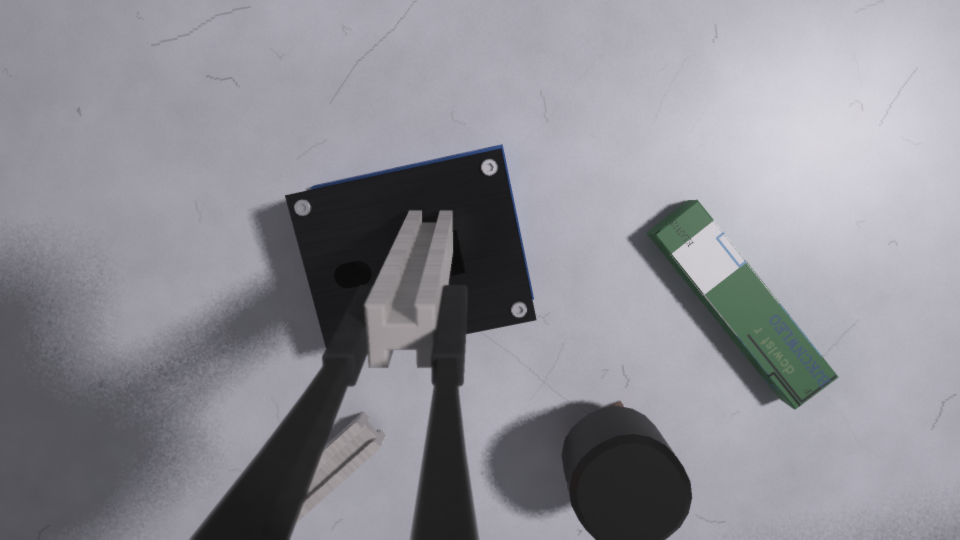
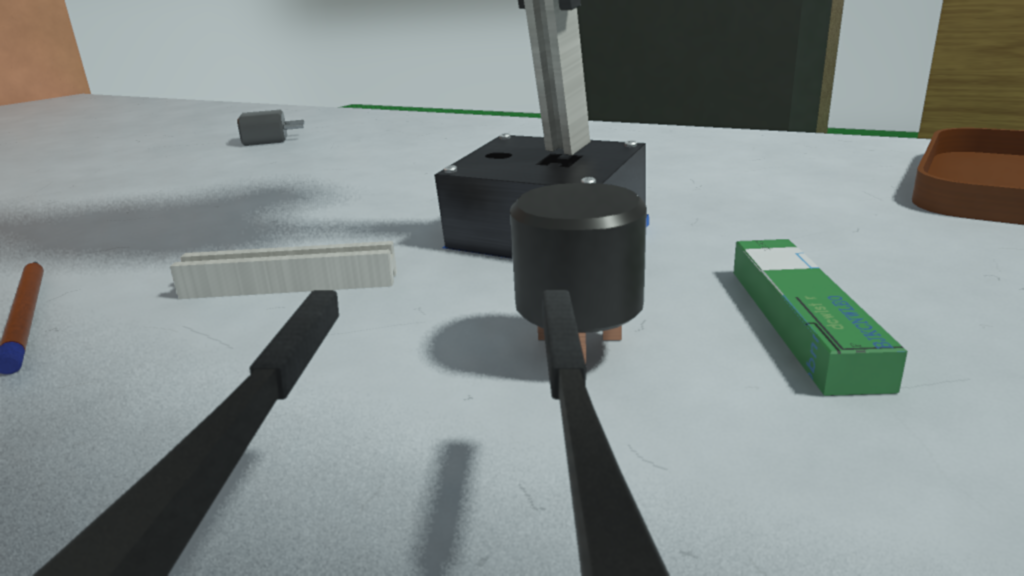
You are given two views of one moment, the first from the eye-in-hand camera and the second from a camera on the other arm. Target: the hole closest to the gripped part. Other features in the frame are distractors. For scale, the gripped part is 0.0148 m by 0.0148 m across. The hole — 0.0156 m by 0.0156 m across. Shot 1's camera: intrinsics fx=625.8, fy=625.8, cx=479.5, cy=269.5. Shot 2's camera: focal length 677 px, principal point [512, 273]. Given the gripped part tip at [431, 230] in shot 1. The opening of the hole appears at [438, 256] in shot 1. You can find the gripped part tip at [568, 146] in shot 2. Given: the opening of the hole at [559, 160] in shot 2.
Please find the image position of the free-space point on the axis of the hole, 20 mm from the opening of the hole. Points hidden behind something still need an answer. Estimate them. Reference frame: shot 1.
[433, 266]

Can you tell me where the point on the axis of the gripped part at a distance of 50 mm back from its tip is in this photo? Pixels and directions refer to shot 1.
[418, 277]

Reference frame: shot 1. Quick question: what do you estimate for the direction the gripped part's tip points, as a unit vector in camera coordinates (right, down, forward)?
[0.00, -0.32, 0.95]

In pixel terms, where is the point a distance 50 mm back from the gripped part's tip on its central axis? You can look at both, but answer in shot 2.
[554, 37]

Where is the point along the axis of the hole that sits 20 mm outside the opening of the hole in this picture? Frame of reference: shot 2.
[556, 116]

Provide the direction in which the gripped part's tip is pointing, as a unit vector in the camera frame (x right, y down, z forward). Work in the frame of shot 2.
[0.16, 0.82, 0.56]

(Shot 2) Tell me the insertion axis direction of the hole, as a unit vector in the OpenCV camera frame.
[0.09, 0.88, 0.46]

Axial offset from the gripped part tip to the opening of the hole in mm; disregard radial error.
3.1 mm

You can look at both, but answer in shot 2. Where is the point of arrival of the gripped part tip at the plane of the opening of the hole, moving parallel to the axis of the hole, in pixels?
[568, 153]

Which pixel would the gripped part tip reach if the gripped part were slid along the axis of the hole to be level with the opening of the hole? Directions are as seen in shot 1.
[432, 229]

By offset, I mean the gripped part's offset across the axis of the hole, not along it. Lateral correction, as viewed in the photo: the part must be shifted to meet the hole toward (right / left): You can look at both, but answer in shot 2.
Left

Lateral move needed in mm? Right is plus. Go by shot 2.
-4.2 mm

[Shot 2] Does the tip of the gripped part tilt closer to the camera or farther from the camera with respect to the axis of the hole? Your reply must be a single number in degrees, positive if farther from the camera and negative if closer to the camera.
+6.9

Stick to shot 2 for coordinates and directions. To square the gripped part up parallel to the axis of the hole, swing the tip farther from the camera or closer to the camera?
closer

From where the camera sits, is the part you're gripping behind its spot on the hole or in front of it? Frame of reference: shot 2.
Behind

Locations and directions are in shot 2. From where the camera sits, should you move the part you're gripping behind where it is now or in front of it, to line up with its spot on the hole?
In front

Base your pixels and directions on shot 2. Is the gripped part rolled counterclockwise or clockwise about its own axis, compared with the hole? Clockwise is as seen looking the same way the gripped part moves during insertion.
clockwise

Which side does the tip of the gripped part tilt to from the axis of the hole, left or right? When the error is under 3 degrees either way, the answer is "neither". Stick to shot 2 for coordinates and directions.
right
